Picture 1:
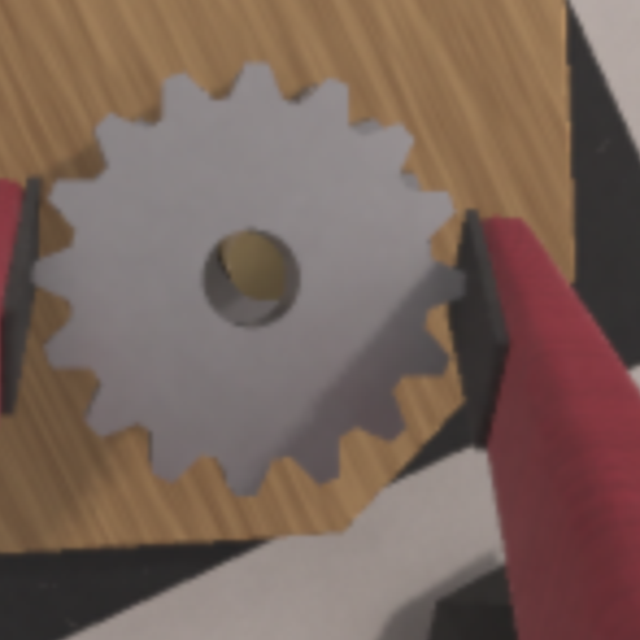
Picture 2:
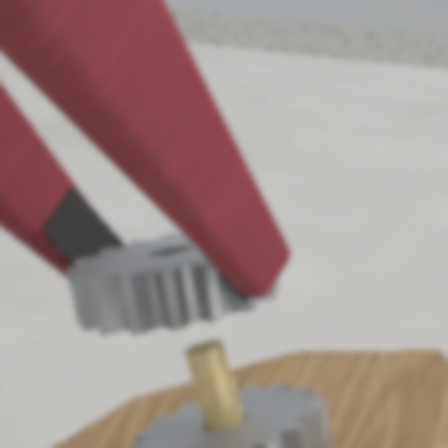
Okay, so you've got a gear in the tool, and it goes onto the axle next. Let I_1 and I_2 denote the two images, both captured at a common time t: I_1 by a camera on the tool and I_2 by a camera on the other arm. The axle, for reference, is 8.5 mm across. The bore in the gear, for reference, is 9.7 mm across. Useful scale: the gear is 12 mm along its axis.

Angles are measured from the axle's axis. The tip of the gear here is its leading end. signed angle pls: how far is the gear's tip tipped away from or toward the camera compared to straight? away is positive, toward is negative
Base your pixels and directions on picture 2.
-2°
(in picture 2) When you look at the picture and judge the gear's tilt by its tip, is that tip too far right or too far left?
The tip is too far left.
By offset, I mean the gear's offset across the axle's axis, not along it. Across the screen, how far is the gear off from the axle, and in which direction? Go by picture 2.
3 mm to the left
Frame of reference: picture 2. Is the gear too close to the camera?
No.
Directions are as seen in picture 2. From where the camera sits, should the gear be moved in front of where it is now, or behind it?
in front
